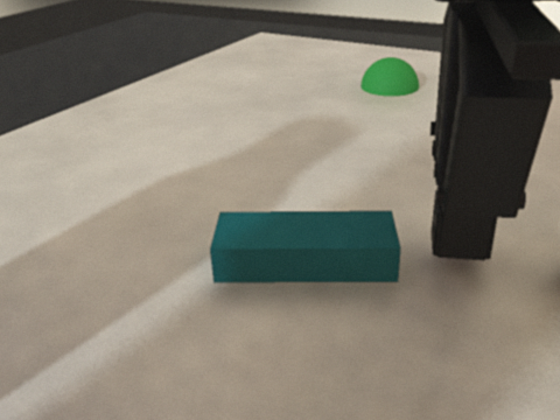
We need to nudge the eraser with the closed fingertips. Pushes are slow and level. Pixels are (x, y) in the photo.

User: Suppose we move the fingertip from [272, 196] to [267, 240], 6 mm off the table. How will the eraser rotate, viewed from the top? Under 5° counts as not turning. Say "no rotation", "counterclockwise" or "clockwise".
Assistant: counterclockwise
